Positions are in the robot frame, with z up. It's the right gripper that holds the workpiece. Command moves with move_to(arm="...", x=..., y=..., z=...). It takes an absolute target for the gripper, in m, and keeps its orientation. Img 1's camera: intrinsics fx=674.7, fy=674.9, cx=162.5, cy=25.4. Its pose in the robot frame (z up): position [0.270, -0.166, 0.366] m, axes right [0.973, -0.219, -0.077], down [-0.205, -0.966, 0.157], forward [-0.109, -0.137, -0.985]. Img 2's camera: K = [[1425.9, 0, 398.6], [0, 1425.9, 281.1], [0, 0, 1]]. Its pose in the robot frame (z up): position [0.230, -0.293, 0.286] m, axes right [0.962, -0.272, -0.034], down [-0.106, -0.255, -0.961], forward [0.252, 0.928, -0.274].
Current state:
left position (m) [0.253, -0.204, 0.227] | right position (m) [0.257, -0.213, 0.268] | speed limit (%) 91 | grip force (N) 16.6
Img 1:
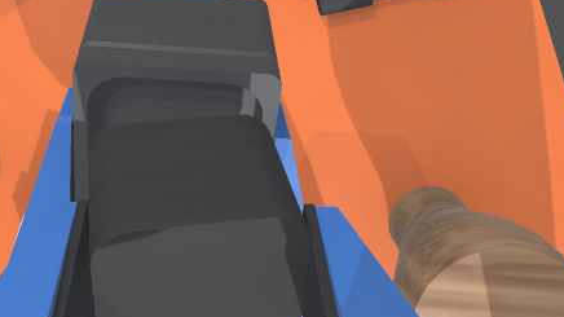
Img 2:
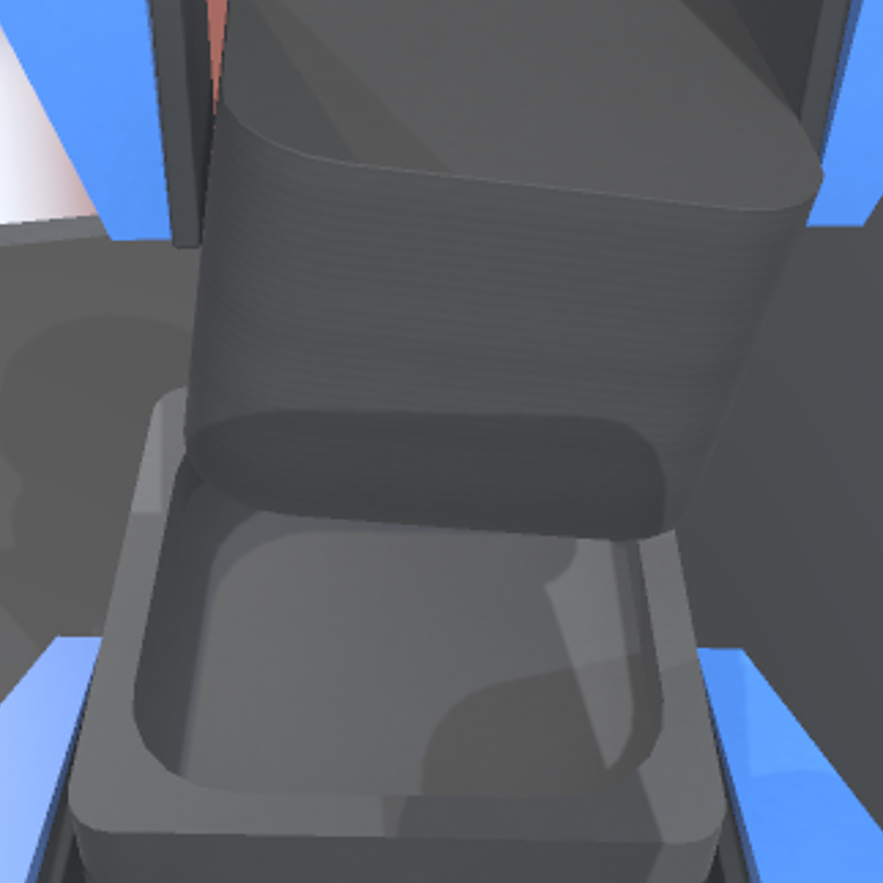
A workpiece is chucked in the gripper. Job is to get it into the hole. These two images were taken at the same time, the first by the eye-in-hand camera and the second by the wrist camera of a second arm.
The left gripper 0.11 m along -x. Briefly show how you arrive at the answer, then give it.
Now at [0.253, -0.204, 0.227]
Move by [-0.110, 0.000, 0.000]
x: 0.253 - 0.110 = 0.143
y: -0.204 + 0.000 = -0.204
z: 0.227 + 0.000 = 0.227
Final answer: move_to(arm="left", x=0.143, y=-0.204, z=0.227)
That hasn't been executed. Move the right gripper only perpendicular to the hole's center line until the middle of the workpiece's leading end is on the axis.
move_to(arm="right", x=0.254, y=-0.217, z=0.266)
